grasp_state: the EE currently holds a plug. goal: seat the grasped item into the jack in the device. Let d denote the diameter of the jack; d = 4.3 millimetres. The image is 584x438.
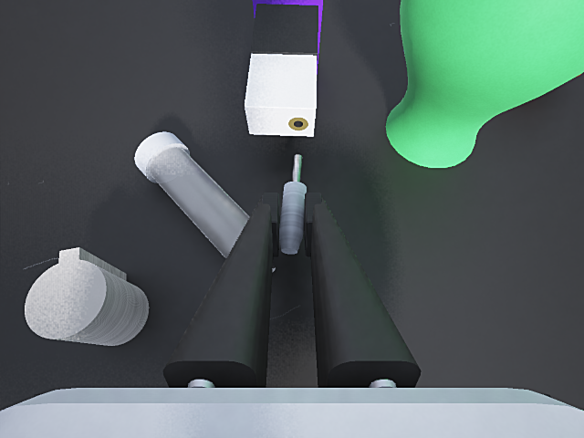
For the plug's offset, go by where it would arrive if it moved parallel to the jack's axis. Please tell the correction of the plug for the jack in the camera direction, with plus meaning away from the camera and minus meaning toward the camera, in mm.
-14.2 mm

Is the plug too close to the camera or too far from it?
Too far

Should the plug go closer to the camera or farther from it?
Closer

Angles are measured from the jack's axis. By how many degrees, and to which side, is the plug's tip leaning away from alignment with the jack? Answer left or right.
2 degrees, right

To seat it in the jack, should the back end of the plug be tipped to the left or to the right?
right

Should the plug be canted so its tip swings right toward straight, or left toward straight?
Left

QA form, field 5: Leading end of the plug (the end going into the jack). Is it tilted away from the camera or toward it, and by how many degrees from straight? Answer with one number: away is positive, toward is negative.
2°
